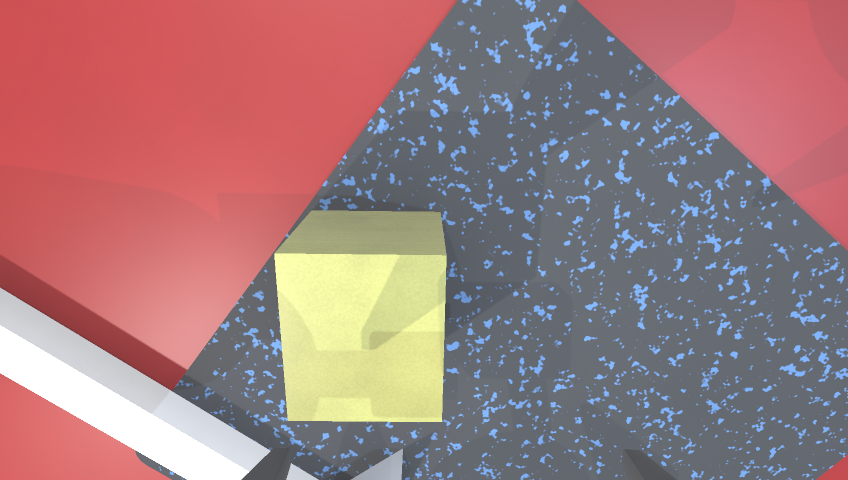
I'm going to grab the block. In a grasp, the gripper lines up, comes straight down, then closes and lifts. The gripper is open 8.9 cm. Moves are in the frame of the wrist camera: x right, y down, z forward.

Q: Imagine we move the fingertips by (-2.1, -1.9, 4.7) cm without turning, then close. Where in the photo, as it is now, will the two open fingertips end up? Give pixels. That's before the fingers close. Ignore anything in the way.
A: (268, 347) and (513, 348)

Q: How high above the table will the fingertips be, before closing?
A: 2.8 cm

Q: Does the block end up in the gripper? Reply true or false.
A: true
